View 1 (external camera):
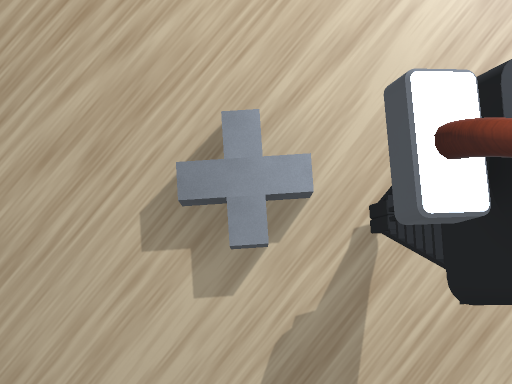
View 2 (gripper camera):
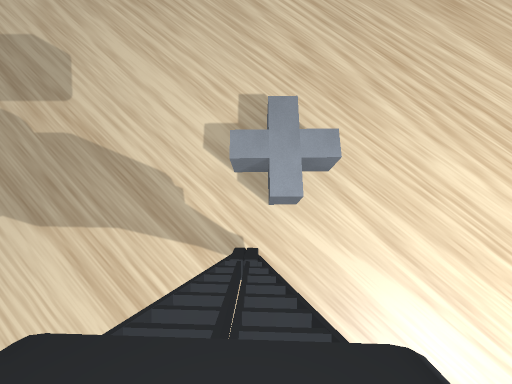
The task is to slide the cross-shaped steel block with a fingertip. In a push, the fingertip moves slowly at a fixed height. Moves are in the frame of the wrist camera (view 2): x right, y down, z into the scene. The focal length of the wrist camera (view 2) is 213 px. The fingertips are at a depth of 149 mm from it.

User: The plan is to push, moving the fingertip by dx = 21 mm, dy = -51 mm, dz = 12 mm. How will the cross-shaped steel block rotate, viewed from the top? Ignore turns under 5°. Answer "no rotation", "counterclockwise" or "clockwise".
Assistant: no rotation

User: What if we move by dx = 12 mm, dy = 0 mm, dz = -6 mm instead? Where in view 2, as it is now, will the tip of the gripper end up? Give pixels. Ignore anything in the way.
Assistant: (263, 259)

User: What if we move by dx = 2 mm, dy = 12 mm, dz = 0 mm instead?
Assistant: (249, 273)

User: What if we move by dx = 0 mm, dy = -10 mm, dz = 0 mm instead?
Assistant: (246, 242)
